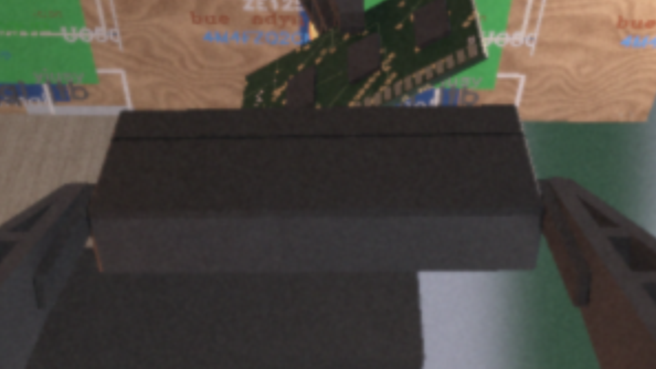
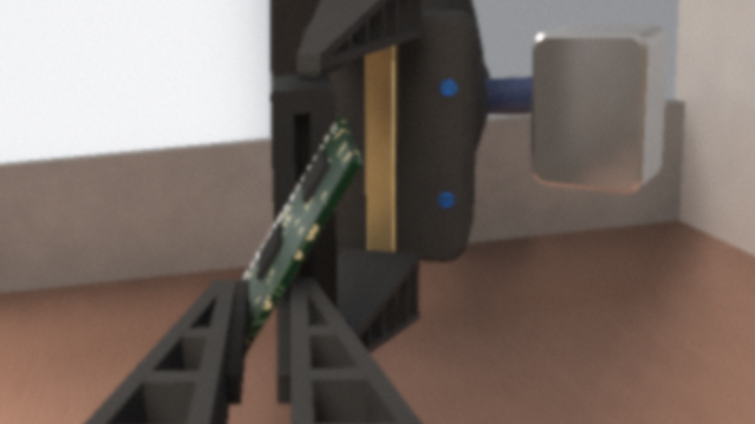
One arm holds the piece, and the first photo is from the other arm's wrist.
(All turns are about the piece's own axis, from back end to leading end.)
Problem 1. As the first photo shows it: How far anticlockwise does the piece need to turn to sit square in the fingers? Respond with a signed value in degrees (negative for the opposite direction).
-31

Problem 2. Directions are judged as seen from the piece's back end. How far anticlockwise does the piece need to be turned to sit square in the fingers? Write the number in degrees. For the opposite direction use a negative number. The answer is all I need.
31

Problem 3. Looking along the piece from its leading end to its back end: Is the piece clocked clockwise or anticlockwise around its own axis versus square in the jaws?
Anticlockwise
